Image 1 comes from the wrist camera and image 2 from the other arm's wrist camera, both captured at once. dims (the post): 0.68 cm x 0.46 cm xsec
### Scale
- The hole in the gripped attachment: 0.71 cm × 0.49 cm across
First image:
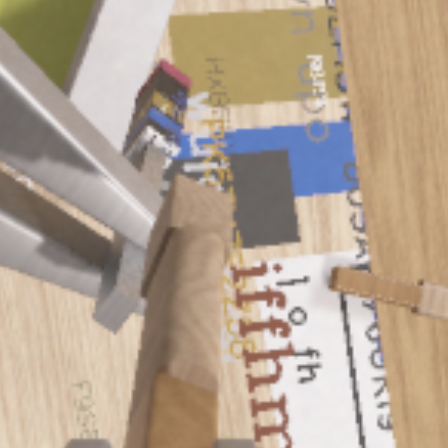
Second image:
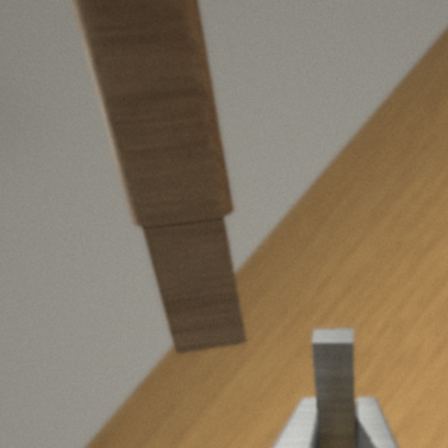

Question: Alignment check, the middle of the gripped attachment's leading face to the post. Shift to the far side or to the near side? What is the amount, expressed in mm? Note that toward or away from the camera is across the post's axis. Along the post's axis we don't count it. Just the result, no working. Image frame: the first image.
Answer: Far side, 18.5 mm
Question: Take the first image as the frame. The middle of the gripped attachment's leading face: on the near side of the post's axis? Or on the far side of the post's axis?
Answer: Near side
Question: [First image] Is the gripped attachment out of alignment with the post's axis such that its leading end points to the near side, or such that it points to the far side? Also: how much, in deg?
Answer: Far side, 1°
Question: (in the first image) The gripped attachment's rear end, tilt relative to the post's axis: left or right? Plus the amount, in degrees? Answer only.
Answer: Right, 1°
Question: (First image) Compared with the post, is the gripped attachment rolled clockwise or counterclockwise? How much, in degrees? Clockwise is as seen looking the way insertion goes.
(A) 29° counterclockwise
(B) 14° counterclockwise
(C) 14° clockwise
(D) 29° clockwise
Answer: B
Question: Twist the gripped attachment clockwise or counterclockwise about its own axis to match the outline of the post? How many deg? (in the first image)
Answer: Clockwise, 14°
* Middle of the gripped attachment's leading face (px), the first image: (190, 216)
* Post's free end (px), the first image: (115, 311)
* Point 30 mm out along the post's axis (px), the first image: (92, 413)
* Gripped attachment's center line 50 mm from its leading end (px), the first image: (174, 381)
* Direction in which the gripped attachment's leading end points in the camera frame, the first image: [0.01, -0.53, 0.85]
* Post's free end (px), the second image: (332, 335)
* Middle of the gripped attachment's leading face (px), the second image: (210, 335)
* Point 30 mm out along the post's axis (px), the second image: (323, 144)
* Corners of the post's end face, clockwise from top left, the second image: (313, 329), (353, 328), (352, 342), (311, 342)
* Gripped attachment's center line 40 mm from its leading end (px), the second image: (149, 60)
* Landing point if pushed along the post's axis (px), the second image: (210, 337)
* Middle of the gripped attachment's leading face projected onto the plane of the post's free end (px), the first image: (190, 216)
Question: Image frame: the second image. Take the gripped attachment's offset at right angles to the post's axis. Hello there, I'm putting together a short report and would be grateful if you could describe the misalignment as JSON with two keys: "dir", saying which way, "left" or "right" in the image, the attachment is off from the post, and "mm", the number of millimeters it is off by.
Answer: {"dir": "left", "mm": 20.2}
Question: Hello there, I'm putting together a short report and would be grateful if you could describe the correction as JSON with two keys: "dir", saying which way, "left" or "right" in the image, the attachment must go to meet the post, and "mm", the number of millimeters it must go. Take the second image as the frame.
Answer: {"dir": "right", "mm": 20.2}
